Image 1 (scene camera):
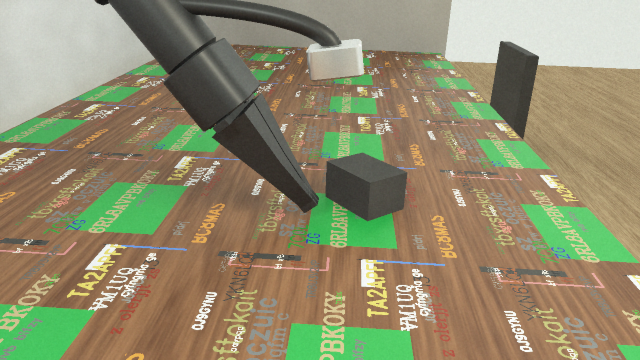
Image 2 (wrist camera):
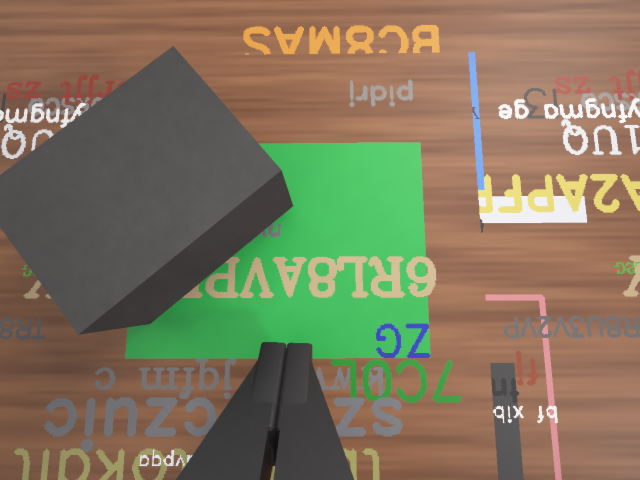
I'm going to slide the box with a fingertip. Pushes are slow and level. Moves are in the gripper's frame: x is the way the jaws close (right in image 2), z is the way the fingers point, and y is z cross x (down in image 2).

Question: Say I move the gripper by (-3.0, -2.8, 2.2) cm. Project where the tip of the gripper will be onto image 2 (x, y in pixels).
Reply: (194, 236)

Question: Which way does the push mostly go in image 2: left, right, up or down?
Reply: up

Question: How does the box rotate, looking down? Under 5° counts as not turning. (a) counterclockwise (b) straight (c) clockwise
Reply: b

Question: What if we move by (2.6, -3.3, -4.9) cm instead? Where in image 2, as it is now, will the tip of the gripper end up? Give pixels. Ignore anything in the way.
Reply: (437, 469)

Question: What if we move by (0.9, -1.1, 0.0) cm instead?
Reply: (317, 332)
